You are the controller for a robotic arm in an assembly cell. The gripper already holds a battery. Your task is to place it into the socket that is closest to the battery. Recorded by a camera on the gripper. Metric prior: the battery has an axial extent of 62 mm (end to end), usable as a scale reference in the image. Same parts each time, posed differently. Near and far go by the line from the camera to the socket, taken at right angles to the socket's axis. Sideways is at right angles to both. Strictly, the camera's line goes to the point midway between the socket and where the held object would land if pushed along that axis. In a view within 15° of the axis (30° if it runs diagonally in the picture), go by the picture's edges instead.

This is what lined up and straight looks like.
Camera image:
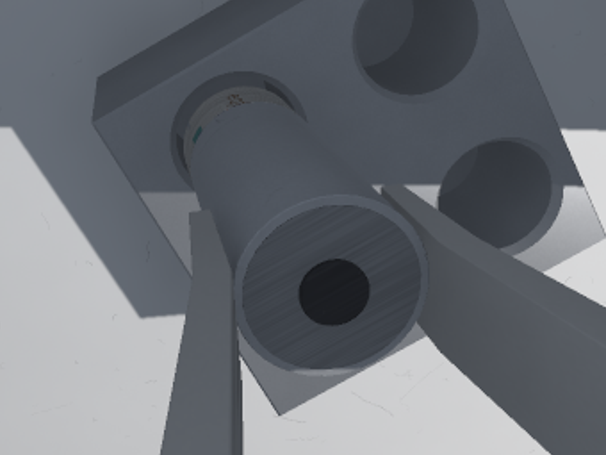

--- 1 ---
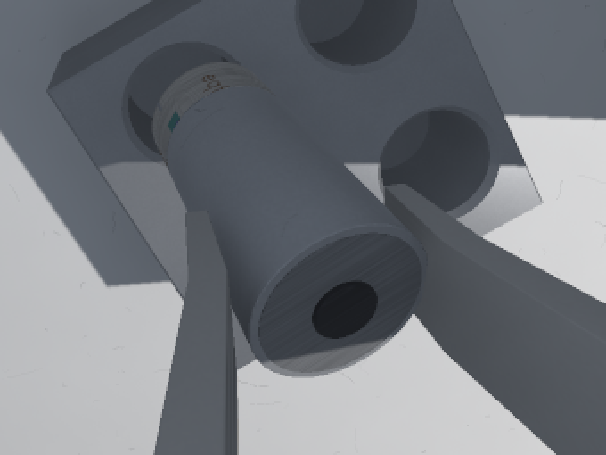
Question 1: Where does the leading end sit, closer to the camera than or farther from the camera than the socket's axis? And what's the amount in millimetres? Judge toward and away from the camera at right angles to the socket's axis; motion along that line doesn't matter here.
Closer, 0.1 mm

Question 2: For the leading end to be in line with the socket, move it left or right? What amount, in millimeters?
Left, 4.5 mm

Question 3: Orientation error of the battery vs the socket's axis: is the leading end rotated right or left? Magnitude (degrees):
Left, 5°

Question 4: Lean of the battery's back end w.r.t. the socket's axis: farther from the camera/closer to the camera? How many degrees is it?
Farther, 14°

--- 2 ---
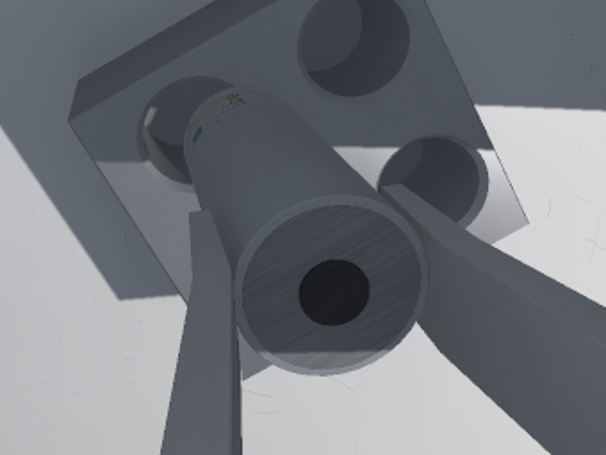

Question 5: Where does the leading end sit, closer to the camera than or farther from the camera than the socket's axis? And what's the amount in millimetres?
Closer, 2.0 mm

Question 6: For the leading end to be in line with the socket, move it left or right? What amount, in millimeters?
Left, 10.6 mm

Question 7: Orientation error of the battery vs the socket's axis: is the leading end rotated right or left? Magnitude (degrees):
0°

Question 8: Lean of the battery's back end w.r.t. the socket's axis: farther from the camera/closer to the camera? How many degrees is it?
0°

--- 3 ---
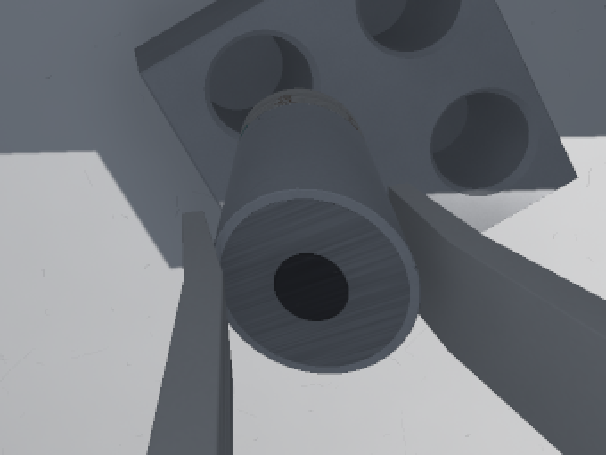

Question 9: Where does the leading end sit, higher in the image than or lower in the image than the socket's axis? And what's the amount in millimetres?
Lower, 8.0 mm

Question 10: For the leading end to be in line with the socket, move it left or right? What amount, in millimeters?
Left, 1.3 mm

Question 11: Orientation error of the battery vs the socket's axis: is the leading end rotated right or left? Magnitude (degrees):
Right, 18°

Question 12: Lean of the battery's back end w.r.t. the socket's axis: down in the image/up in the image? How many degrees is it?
Down, 1°

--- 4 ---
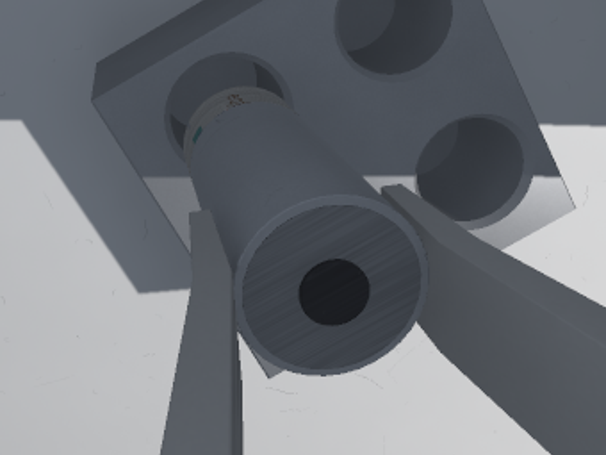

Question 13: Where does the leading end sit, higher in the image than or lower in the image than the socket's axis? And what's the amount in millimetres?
Lower, 2.9 mm

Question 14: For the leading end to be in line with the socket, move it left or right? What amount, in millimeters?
Left, 0.6 mm

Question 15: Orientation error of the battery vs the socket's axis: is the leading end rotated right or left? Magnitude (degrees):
0°

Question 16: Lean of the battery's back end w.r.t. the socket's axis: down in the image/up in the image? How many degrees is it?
0°

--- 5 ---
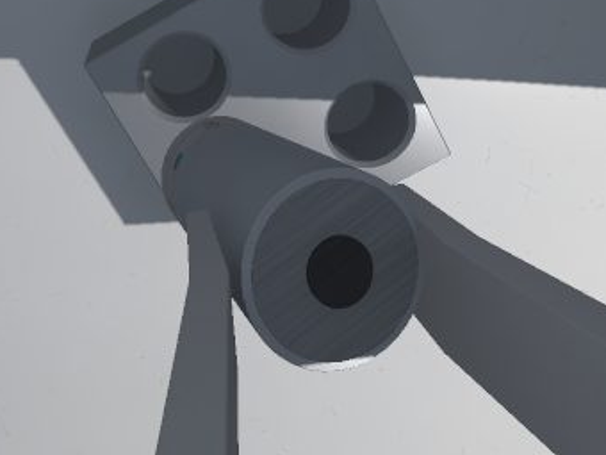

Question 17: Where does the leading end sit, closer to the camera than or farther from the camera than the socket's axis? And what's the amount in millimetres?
Farther, 7.8 mm

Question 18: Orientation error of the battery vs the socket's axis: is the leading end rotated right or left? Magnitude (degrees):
Left, 12°

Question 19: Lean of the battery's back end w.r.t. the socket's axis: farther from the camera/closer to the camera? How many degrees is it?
Closer, 8°

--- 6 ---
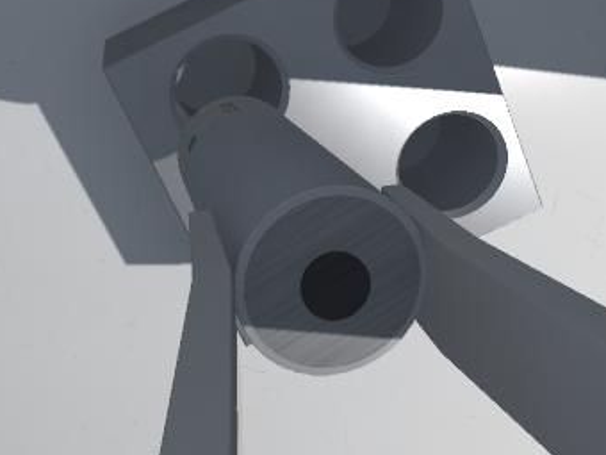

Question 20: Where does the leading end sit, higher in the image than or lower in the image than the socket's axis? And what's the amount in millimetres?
Lower, 9.3 mm

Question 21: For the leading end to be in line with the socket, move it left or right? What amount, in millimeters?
Right, 3.7 mm

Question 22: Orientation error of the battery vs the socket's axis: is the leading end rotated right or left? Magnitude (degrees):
Left, 2°

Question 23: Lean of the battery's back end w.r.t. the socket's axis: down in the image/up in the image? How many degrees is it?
Up, 4°

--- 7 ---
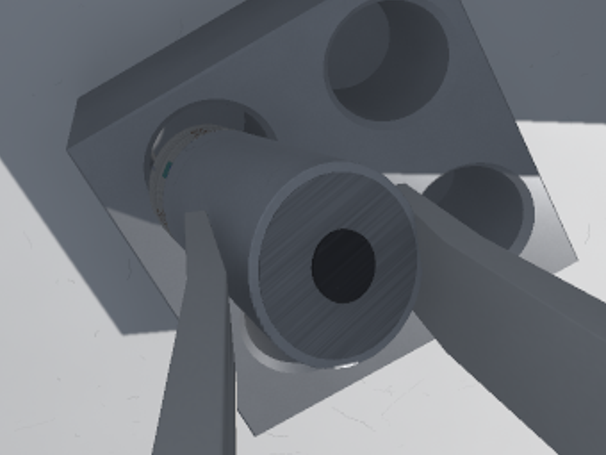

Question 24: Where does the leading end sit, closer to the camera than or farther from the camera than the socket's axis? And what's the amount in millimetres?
Farther, 1.8 mm

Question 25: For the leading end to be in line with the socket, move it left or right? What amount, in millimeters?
Right, 3.8 mm

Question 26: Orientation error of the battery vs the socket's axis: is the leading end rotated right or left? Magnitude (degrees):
Left, 16°

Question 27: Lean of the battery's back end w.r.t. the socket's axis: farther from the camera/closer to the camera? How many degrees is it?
Closer, 9°
